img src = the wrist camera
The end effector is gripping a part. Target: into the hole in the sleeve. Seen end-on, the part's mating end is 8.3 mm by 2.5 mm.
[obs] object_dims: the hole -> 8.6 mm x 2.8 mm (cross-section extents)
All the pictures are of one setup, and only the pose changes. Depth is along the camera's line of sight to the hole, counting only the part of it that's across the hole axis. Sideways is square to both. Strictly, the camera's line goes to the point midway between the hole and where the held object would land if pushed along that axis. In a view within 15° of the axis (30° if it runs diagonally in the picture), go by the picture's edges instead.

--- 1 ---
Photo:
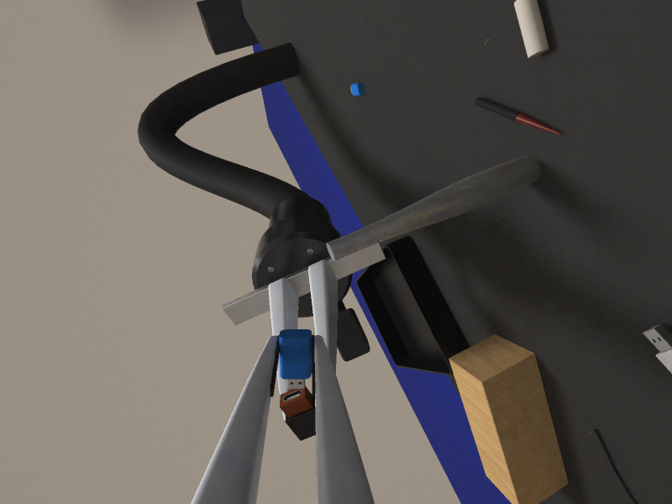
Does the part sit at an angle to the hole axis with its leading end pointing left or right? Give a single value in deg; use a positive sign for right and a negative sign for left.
-27

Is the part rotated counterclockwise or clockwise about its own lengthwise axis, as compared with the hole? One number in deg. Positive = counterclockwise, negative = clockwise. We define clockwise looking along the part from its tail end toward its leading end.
0
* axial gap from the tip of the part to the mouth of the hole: 0.0037 m

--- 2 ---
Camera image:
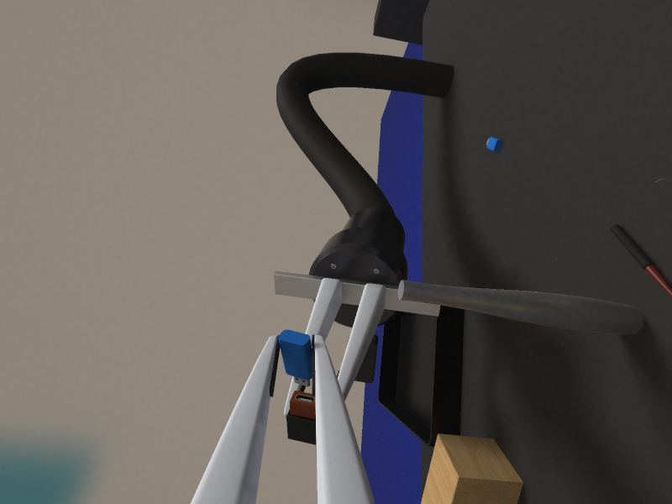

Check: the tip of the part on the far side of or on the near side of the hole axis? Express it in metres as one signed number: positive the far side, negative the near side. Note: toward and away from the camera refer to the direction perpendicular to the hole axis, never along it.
0.0010

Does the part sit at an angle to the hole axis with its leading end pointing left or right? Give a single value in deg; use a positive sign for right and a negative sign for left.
6

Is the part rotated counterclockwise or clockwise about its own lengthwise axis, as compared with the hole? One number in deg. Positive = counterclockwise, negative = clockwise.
-11
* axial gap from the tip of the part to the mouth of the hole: 0.0088 m

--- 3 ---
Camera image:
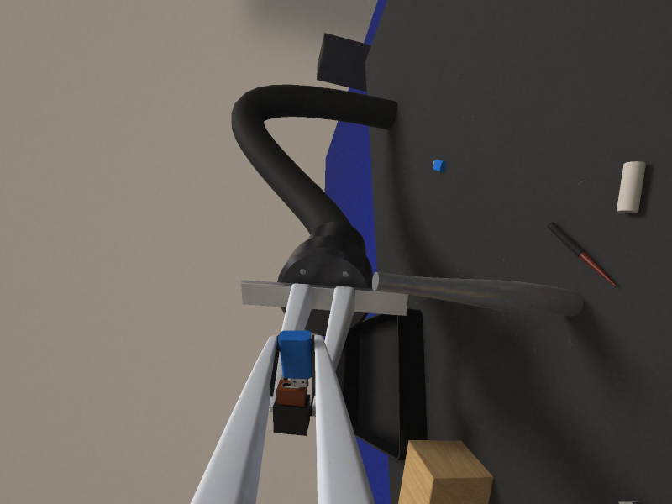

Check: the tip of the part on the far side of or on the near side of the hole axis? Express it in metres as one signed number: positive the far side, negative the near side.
-0.0018

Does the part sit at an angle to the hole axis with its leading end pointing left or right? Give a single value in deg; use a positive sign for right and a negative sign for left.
4

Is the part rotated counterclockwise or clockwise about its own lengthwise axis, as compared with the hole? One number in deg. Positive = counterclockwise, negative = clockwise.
1
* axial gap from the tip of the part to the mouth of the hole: 0.0013 m

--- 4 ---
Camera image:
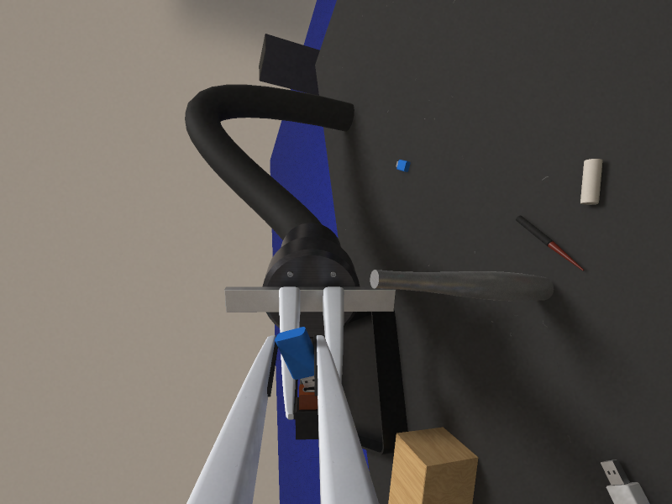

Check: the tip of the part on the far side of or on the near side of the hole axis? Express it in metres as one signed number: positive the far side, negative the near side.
-0.0001

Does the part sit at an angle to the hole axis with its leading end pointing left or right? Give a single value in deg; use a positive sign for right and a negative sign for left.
21

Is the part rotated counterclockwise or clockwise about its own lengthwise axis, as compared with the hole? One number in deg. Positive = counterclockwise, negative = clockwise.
-11
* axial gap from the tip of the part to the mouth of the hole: 0.0025 m

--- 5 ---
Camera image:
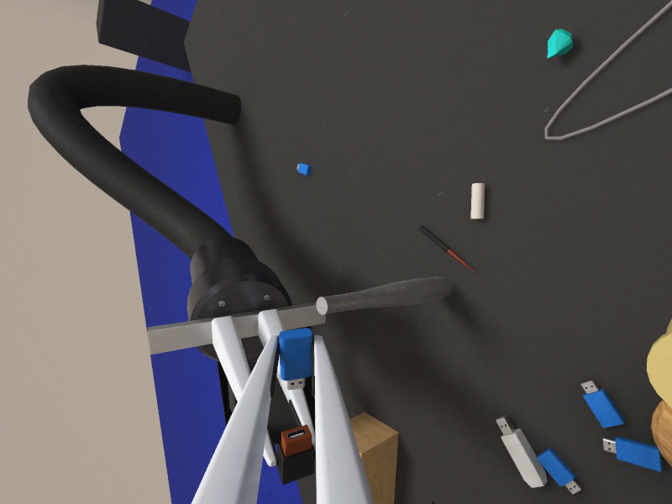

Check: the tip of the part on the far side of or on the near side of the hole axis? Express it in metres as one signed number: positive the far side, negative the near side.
0.0025

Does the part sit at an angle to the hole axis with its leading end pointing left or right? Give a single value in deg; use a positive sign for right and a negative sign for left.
2

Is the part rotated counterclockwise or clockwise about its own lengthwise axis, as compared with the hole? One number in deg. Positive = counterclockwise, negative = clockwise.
-8
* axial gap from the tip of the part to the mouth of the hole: 0.0249 m

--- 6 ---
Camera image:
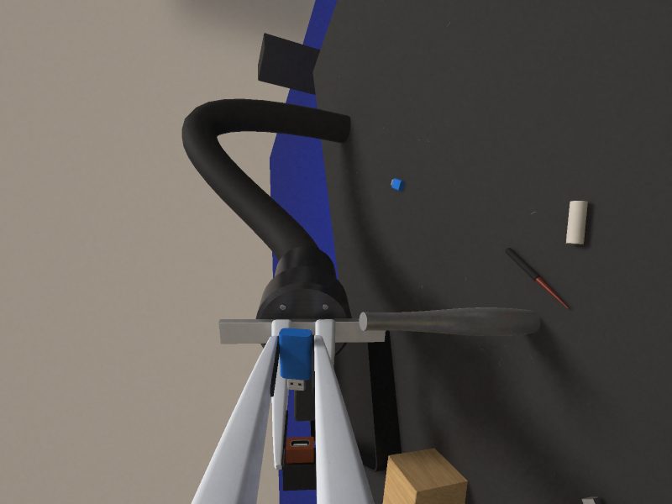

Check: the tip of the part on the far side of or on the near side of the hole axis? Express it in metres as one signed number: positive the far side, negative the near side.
0.0017

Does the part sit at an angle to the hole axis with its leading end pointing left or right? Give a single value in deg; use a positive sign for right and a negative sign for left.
1

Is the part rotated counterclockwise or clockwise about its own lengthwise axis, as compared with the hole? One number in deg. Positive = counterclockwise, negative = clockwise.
-12
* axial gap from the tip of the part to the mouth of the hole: 0.0298 m

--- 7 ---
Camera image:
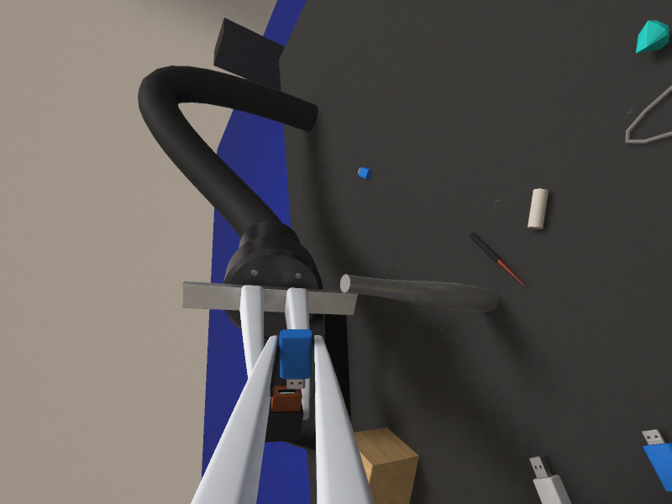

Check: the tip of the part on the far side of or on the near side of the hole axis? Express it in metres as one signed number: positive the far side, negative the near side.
0.0003

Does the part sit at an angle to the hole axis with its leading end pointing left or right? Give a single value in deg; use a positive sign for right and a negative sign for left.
7

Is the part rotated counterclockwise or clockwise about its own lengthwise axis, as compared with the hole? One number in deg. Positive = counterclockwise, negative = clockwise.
-8
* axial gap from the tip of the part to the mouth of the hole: 0.0022 m

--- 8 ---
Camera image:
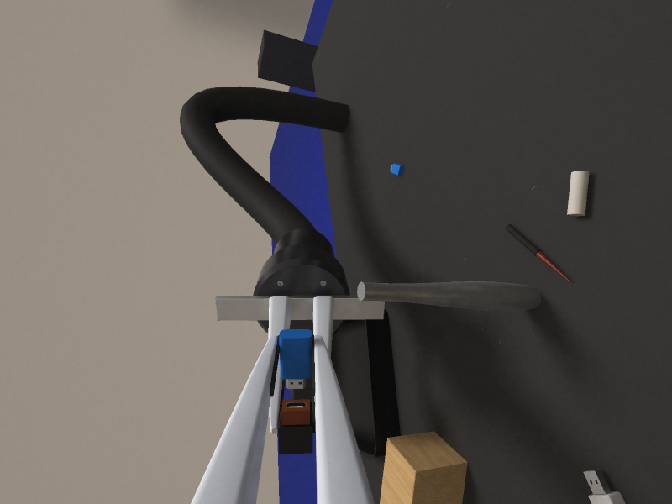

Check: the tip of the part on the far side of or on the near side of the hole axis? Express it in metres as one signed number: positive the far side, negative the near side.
0.0000

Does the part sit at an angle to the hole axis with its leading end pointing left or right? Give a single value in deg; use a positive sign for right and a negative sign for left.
0

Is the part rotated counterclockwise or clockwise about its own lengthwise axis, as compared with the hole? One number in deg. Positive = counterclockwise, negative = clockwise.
0
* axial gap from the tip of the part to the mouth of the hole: 0.0098 m
